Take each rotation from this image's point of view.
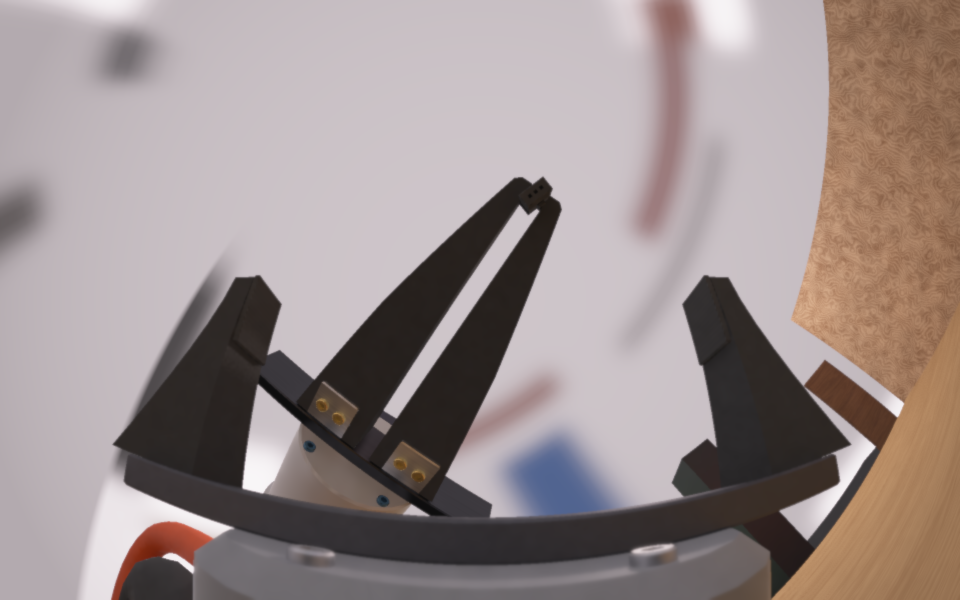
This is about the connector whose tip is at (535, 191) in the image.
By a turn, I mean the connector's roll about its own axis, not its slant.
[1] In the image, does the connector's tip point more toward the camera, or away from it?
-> Toward

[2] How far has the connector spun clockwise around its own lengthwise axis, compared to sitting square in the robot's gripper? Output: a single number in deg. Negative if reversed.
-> 18
